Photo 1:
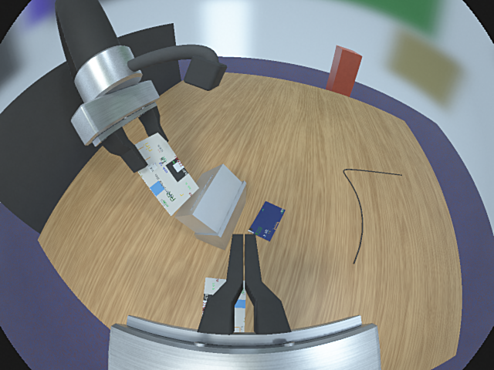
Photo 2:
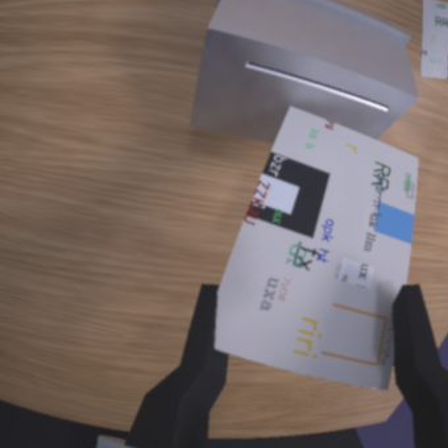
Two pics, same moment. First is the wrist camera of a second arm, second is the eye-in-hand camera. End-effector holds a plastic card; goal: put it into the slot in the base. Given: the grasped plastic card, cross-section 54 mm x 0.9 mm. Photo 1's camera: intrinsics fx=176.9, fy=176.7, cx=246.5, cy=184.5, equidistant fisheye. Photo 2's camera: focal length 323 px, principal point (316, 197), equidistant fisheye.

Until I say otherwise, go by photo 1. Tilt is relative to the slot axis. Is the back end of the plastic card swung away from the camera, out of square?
Yes

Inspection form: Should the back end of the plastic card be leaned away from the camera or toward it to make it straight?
The back end should be leaned 6° toward the camera.

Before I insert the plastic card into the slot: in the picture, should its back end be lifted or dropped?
Dropped

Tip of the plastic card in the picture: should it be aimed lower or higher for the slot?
higher

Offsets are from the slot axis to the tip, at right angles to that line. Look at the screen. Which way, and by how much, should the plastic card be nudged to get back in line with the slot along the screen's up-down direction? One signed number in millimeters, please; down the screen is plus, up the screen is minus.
-21.3 mm

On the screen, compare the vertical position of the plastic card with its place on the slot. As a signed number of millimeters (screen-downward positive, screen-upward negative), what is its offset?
+21.3 mm

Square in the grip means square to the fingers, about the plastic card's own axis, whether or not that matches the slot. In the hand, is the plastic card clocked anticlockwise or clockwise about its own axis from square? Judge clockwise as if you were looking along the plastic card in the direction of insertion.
Clockwise

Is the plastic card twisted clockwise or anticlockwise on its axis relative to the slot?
Anticlockwise

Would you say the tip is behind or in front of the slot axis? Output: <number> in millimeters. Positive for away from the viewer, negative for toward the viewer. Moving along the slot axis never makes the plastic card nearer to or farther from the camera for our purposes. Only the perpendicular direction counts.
1.5
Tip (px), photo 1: (185, 201)
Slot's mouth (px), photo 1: (202, 191)
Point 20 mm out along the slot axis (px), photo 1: (189, 180)
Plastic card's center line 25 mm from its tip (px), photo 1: (172, 183)
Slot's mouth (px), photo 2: (323, 86)
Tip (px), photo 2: (356, 132)
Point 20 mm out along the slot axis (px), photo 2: (323, 130)
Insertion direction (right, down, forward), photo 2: [0.01, -0.90, 0.43]
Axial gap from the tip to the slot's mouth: 7.4 mm
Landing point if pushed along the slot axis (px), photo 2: (355, 117)
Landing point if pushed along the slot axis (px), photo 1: (190, 204)
